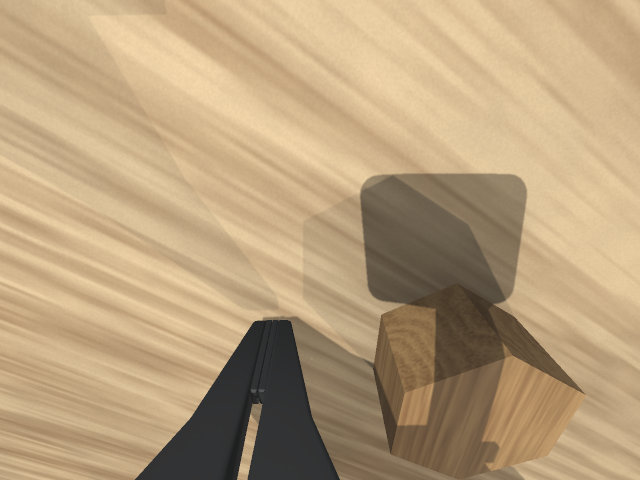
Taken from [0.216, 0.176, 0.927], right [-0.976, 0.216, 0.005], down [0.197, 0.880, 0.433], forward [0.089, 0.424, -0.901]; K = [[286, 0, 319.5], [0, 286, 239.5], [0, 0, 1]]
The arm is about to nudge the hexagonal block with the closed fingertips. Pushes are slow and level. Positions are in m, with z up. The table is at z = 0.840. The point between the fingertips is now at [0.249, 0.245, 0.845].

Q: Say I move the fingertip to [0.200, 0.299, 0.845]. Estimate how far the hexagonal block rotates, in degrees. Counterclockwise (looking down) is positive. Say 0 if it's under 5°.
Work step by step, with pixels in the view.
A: The push goes from [273, 325] to [415, 398].
In the view, it goes mostly right.
The center of mass is at [457, 379]. Projected to the push's height, it's at [444, 353].
The push's line passes below the center of mass.
Pushing right, below the center of mass, turns it counterclockwise.
Answer: 43

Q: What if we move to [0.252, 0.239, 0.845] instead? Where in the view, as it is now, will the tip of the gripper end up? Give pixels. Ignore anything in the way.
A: [261, 314]

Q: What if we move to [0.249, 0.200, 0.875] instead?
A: [190, 261]
